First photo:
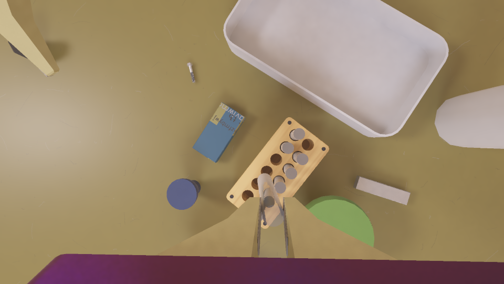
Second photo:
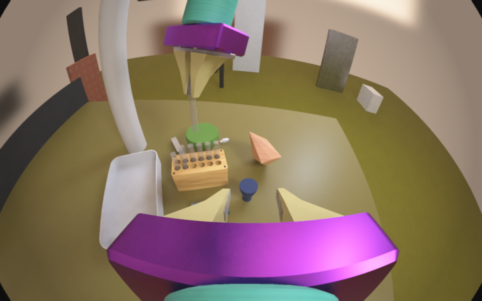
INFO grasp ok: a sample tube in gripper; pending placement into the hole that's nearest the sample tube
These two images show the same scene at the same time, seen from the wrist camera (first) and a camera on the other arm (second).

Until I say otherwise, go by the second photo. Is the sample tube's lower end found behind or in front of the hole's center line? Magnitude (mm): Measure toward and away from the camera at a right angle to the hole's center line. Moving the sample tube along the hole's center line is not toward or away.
in front, 2.0 mm

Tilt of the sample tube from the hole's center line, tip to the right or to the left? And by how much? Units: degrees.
left, 2 deg

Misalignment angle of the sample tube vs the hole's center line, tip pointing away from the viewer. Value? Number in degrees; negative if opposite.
-7

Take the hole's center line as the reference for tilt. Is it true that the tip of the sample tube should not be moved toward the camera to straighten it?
Yes
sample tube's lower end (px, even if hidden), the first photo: [264, 180]
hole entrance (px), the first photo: [266, 171]
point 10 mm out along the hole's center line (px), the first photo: [266, 172]
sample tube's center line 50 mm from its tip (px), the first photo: [269, 201]
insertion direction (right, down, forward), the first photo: [0.07, 0.02, 1.00]
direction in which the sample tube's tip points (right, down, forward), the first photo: [-0.02, -0.08, 1.00]
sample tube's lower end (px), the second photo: [195, 130]
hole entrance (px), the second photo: [201, 164]
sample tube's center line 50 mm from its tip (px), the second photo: [192, 101]
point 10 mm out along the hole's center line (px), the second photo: [201, 161]
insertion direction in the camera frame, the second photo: [-0.06, 0.72, 0.69]
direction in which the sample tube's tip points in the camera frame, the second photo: [-0.05, 0.81, 0.59]
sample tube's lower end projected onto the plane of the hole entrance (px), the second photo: [200, 165]
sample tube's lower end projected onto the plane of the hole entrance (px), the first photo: [266, 168]

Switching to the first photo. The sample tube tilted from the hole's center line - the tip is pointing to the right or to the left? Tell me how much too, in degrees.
left, 5 deg

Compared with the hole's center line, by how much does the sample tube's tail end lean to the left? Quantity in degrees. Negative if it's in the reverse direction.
-5
